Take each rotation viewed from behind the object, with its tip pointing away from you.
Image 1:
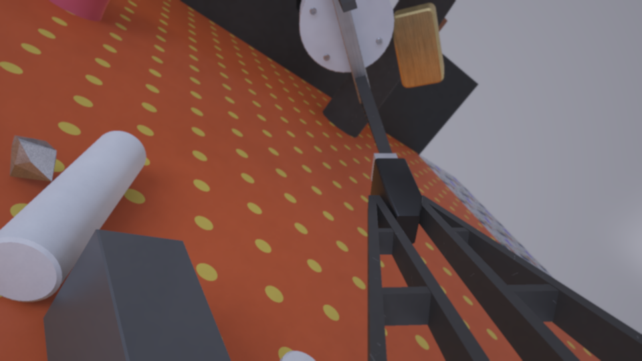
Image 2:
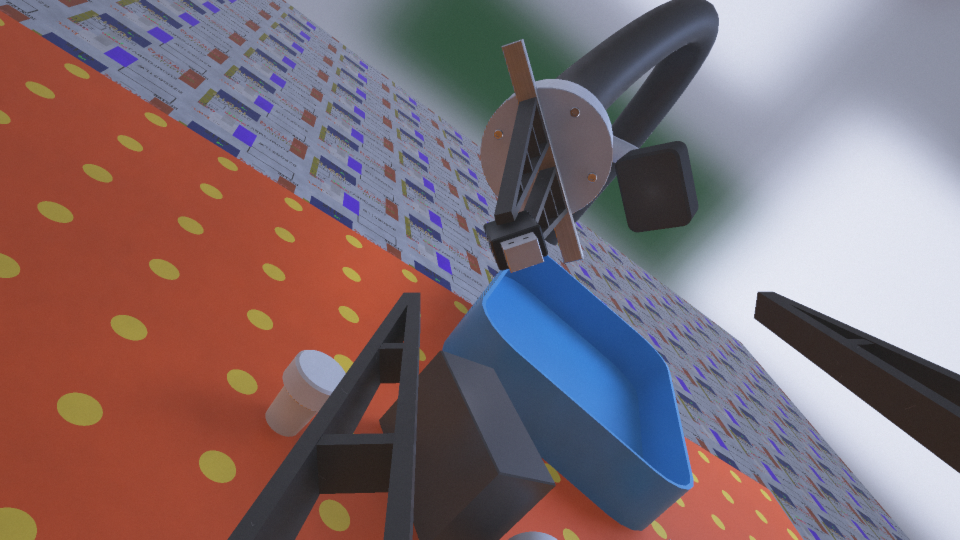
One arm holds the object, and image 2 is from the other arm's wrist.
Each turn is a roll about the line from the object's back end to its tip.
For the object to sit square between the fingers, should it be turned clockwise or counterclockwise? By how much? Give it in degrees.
0 degrees

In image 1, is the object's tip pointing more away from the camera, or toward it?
away
